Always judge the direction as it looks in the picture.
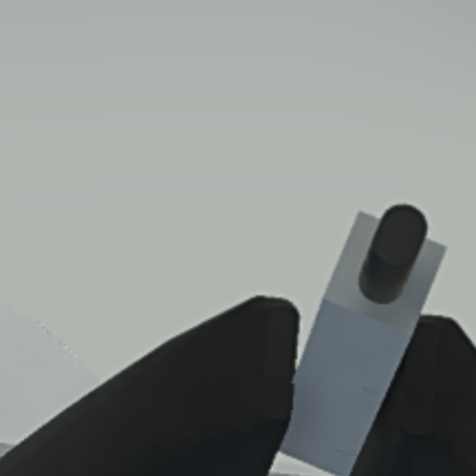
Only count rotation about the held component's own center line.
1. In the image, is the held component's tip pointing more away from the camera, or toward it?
toward
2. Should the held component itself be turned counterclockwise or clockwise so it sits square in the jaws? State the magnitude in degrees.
counterclockwise, 17°
